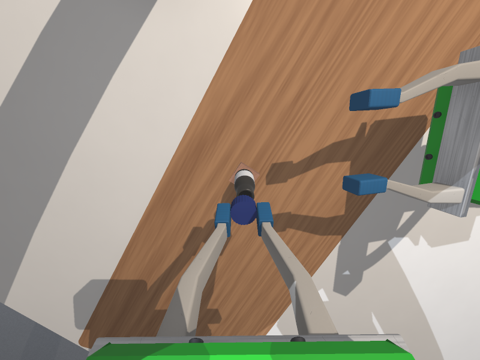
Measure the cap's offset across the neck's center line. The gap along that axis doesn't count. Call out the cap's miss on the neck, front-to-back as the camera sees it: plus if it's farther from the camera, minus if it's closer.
+4.1 mm
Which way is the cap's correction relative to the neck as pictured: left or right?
Right
